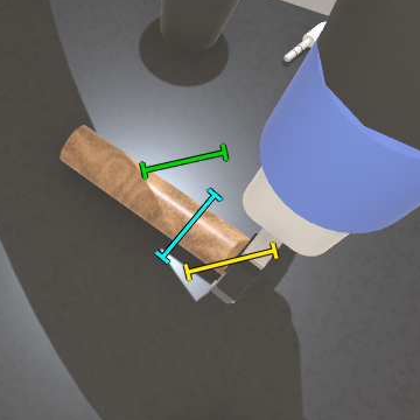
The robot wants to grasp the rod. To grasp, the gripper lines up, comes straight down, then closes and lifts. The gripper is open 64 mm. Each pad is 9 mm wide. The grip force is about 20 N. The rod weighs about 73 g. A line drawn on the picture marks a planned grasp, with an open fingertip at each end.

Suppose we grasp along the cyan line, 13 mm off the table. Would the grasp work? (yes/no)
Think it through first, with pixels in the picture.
Open fingertips: (162, 257) and (214, 194)
Way in: clear.
The fingers overlap it by 20 mm from their tips.
Width at the pads: 32 mm
Once gripped, the pads press on it head-on.
Weight: about 73 g
Center of mass: (151, 197), 33 mm horizontally from the middle of where it's gripped
The pads can hold that.
Answer: yes
